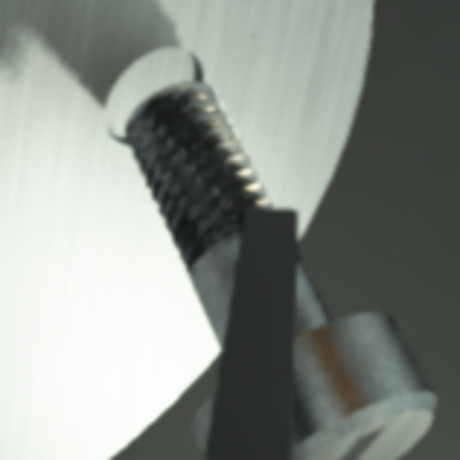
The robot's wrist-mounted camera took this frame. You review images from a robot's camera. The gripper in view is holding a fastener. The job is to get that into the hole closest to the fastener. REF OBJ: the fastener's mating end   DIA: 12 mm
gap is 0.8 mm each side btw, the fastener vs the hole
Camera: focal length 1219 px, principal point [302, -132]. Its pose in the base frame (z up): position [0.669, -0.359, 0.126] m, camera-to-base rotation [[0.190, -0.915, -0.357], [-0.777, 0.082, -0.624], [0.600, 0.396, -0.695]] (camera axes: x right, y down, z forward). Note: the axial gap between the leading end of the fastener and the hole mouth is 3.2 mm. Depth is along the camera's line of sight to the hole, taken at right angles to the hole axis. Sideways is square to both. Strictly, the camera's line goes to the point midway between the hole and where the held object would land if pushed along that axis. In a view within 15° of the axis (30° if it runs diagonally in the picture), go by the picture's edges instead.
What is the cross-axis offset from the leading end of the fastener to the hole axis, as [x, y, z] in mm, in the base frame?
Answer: [-0.1, 0.0, 0.0]
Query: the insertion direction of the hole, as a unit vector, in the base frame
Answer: [0.00, 0.00, -1.00]
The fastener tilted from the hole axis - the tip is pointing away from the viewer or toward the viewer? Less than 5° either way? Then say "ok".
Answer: Toward
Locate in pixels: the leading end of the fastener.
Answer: [169, 111]
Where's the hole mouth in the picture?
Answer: [155, 97]
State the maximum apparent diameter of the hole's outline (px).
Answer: 116 px
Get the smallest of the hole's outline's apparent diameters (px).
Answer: 77 px
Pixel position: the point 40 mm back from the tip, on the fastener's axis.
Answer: [325, 437]
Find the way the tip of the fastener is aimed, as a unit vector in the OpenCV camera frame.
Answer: [-0.44, -0.68, 0.58]
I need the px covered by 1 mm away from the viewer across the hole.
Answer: 5.7
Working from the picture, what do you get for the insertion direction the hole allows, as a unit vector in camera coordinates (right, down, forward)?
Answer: [-0.60, -0.40, 0.70]
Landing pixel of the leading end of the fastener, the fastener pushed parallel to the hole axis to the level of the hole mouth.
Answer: [155, 97]
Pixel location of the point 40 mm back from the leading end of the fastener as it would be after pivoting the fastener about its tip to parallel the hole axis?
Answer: [392, 338]
